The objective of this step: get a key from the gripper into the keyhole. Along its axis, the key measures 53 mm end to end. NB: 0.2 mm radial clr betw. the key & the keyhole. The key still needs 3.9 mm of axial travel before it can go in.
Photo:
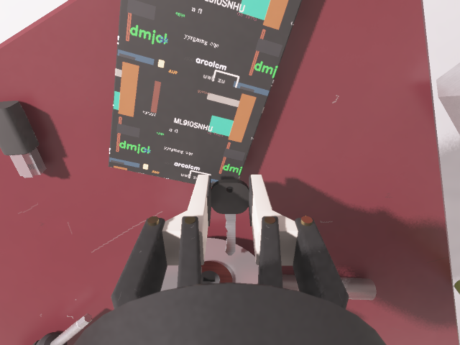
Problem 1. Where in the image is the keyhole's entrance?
(209, 279)
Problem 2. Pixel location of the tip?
(230, 253)
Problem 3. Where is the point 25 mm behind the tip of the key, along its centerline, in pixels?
(230, 222)
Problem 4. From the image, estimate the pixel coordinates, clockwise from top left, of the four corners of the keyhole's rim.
(203, 277), (215, 277), (215, 281), (203, 281)
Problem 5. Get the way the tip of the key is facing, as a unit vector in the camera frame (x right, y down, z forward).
[0.00, 0.87, 0.49]
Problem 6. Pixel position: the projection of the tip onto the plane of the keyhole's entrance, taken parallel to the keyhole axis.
(229, 258)
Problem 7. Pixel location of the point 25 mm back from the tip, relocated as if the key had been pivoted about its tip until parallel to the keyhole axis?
(234, 223)
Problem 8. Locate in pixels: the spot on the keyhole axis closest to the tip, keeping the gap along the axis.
(209, 274)
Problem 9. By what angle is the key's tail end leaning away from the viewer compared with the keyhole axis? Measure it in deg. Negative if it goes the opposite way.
2
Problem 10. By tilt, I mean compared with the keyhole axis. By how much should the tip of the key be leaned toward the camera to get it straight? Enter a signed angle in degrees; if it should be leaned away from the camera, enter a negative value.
-2°
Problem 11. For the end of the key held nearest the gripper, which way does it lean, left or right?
left
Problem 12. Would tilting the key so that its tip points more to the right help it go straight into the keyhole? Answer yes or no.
no
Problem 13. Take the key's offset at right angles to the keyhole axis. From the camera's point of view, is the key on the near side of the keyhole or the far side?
The far side.
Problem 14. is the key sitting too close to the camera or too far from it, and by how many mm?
too far from the camera, 17.6 mm
